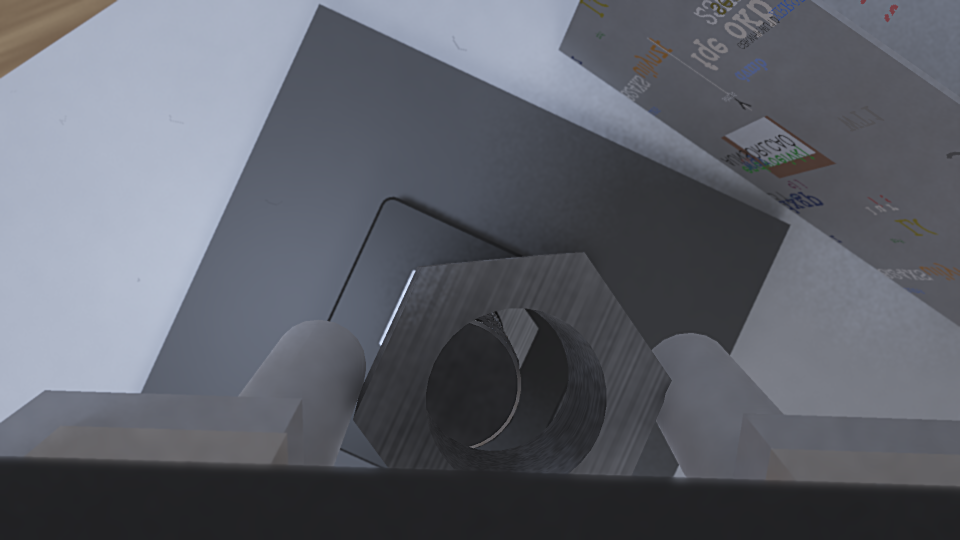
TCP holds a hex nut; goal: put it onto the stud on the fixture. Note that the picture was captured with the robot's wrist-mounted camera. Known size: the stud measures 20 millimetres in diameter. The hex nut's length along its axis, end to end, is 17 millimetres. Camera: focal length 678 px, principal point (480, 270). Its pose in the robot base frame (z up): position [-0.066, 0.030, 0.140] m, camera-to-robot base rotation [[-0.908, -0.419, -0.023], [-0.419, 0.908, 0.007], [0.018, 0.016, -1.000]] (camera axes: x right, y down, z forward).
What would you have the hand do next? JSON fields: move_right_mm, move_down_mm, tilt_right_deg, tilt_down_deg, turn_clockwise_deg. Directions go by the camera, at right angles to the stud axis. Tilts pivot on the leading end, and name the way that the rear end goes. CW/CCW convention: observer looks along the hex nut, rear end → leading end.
{"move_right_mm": -5.8, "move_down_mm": 1.7, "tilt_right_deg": -6, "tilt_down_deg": 0, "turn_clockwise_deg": 0}
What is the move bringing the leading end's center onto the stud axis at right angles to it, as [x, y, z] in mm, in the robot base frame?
[4.5, 4.0, 0.0]
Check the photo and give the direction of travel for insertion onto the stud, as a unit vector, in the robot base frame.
[0.00, 0.00, -1.00]
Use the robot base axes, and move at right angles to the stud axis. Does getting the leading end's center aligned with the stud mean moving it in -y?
no
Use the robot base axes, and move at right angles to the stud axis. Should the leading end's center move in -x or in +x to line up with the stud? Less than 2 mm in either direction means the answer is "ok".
+x
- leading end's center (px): (495, 375)
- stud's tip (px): (453, 385)
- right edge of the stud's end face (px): (517, 384)
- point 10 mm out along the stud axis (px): (452, 399)
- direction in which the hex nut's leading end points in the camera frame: [-0.13, -0.01, 0.99]
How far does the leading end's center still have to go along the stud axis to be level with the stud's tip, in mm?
Unclear when looking along the axis: roughly 0 to 7 mm. A look from the side would settle it.
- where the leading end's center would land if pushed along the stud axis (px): (494, 372)
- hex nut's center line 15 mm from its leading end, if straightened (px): (500, 397)
